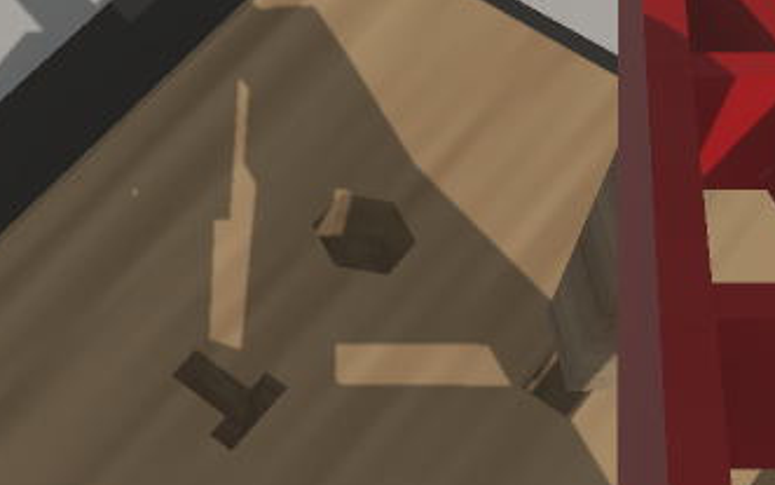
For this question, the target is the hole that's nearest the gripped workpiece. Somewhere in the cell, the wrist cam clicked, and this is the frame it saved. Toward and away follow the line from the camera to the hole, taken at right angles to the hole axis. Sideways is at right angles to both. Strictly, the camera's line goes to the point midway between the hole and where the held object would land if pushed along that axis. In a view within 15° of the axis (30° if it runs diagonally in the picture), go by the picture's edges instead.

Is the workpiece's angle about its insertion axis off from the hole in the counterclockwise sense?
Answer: Yes.
